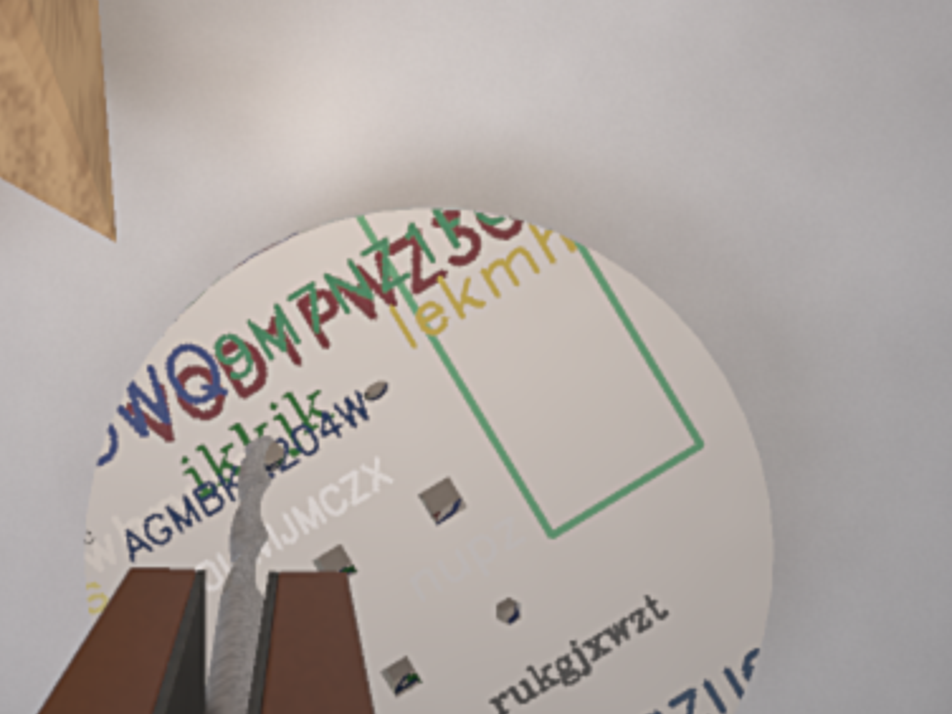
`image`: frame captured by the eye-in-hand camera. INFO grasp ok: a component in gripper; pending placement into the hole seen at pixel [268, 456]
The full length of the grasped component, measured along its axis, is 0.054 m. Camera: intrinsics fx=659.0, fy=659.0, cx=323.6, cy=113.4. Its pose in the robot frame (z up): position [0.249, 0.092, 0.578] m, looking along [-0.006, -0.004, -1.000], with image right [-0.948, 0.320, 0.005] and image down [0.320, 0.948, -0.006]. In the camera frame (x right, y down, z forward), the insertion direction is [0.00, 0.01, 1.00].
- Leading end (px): x=258, y=444
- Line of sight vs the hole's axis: 27 degrees
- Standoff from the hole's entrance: 20.0 mm
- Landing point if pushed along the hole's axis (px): x=269, y=385
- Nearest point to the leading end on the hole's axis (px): x=257, y=530

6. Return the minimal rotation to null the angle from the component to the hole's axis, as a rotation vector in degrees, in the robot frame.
[1, 2, 0]

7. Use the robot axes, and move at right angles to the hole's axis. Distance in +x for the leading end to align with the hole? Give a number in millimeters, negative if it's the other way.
4.0

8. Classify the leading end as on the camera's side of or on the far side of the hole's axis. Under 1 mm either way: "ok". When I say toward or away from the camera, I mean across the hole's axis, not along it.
Camera's side

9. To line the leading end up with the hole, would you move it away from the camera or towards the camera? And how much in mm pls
Away, 11.7 mm

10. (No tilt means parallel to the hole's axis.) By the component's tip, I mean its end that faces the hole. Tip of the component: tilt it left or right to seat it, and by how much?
Right by 2°

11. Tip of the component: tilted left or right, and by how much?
Left by 2°

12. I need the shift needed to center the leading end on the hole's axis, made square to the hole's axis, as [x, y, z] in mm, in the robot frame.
[4.0, 11.1, 0.0]
